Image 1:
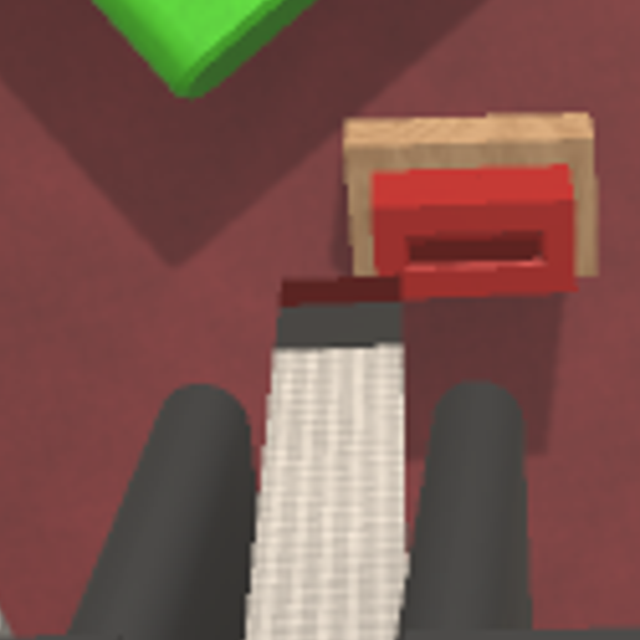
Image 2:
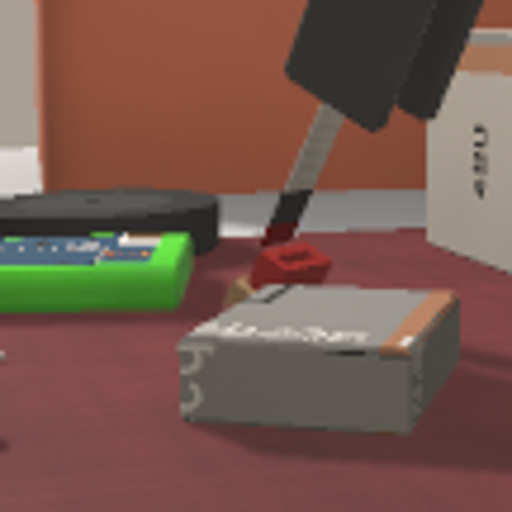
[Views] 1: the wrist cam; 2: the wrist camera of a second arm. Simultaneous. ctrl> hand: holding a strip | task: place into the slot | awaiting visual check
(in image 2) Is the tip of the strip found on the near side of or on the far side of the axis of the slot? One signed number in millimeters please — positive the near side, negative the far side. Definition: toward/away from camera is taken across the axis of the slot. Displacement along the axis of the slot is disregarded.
+7.1

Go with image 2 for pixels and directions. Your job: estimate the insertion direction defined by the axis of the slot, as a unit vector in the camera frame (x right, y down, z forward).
[-0.37, 0.77, 0.52]

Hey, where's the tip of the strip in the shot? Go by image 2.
(275, 243)

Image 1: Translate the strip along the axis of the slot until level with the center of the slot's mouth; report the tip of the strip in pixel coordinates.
(343, 258)

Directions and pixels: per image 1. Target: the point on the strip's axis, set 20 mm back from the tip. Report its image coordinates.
(335, 431)

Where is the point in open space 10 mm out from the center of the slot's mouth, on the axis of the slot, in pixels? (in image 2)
(319, 205)

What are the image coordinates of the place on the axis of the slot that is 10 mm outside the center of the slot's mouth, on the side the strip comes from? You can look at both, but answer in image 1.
(478, 315)

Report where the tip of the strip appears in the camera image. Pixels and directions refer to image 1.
(341, 283)

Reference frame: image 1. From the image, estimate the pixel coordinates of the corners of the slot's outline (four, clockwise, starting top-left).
(408, 239), (540, 234), (541, 261), (410, 266)

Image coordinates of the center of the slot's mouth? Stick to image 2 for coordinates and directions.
(297, 256)

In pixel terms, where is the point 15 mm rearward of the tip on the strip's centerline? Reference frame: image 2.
(310, 162)

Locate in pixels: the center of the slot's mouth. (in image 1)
(475, 250)

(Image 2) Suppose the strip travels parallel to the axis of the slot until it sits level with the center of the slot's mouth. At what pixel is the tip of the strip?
(266, 263)

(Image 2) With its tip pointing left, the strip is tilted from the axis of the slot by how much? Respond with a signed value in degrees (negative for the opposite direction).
0

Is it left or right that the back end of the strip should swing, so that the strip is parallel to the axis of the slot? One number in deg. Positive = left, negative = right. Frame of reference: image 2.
0
